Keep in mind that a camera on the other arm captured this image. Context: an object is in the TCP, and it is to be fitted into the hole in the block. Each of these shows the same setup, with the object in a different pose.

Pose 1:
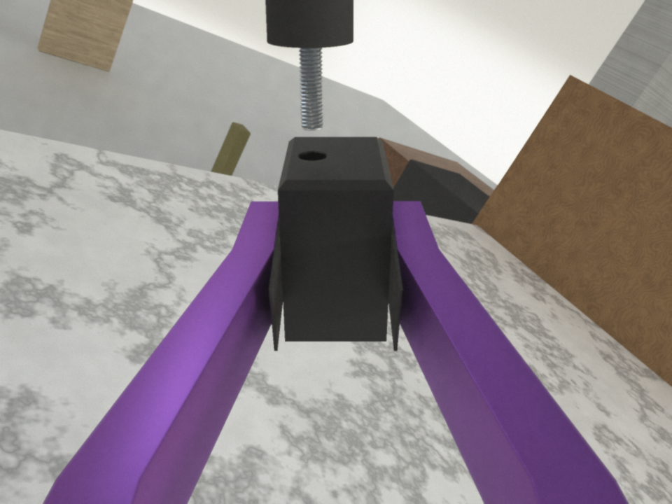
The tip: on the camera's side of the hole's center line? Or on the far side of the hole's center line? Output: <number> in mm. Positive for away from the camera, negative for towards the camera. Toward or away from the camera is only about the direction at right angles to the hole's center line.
0.0
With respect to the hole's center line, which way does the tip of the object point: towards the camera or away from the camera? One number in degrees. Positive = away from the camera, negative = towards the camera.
0
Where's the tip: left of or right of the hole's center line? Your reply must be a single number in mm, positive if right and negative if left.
0.0

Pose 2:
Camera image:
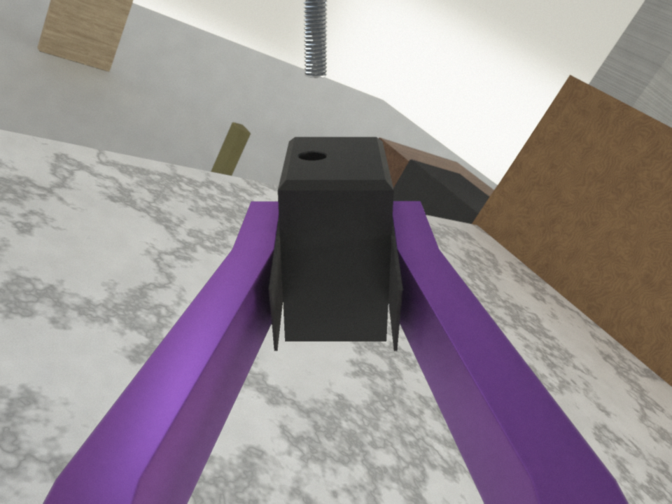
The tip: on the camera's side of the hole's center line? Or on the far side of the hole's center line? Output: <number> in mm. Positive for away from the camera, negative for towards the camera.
+4.4
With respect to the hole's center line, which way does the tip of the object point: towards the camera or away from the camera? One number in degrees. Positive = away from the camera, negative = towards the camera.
0
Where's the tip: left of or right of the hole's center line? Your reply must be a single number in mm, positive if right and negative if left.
+1.2

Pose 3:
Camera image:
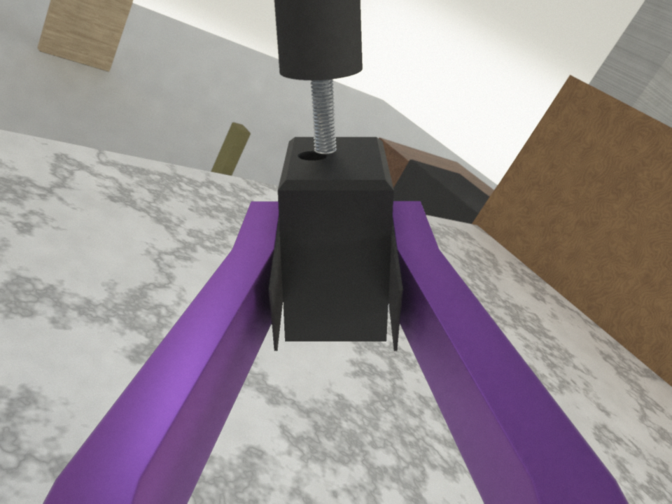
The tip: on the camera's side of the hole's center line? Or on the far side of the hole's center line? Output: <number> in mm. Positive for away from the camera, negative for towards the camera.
+3.2
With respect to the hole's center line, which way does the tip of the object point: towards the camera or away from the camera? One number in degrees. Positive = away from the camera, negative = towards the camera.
+2
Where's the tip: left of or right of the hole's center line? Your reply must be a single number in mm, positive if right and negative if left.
+3.4

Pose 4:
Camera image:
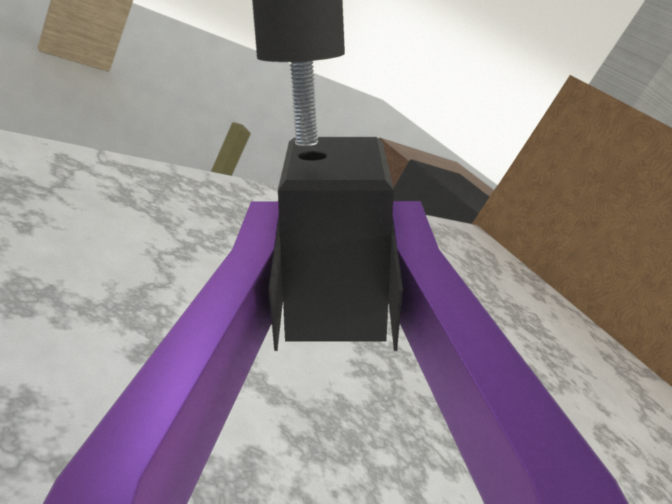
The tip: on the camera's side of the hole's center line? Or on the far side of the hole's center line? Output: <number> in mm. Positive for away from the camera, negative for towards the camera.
-4.8
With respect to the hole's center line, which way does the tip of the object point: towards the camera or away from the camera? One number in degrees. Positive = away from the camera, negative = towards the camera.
-2
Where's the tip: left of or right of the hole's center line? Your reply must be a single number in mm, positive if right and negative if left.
-1.4

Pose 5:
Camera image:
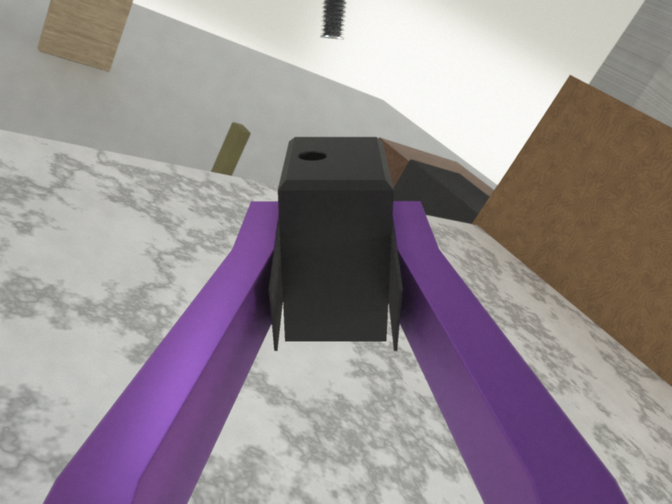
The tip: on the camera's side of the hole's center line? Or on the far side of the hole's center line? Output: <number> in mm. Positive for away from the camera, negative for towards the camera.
-4.7
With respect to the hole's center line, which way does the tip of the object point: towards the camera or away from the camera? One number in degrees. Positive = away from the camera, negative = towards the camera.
-10
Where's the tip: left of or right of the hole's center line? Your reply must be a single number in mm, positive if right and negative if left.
+5.1

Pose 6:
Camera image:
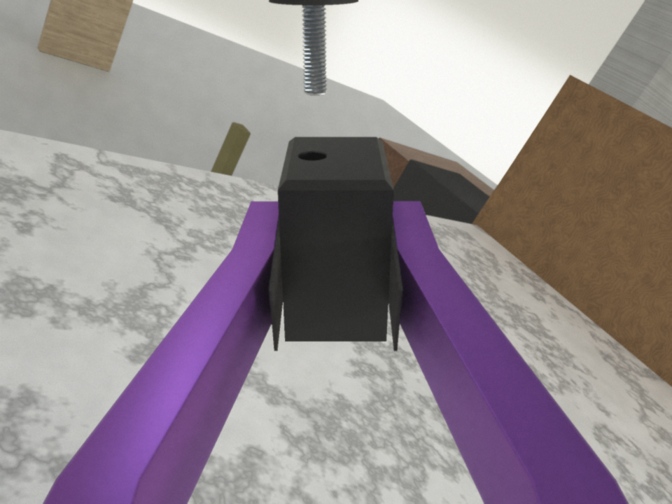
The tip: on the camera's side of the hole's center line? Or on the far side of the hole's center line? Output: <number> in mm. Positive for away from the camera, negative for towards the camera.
-1.0
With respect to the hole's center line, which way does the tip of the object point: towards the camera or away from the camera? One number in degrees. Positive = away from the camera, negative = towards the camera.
0
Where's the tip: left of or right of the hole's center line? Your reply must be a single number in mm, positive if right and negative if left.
+1.0

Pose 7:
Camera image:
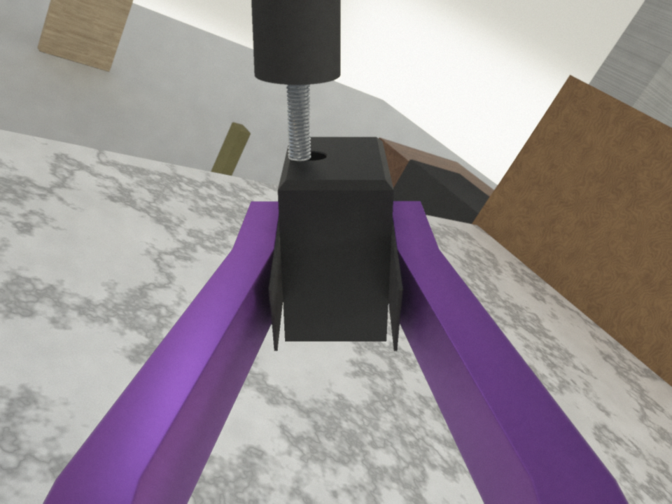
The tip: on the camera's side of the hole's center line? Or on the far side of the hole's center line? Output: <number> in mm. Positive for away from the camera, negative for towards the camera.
-2.0
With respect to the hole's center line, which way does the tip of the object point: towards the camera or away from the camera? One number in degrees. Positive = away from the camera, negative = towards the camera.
+1
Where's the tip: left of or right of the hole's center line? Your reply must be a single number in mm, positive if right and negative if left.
-3.4
